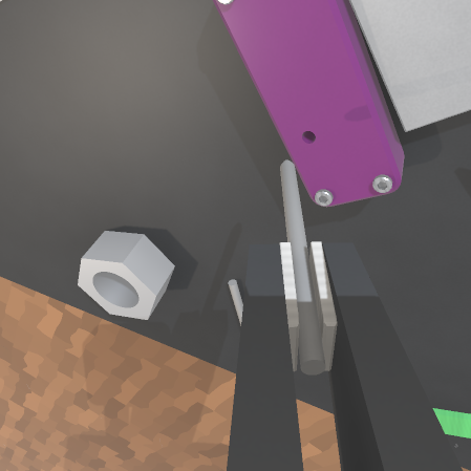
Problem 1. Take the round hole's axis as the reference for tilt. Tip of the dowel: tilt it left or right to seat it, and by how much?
Right by 15.9°

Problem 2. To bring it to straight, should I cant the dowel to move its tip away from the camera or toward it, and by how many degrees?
Tip toward the camera, 9.2°

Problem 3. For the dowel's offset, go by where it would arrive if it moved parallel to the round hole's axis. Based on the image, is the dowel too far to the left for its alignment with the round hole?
Yes

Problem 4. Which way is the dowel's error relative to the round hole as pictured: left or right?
Left

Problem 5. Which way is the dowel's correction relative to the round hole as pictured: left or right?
Right
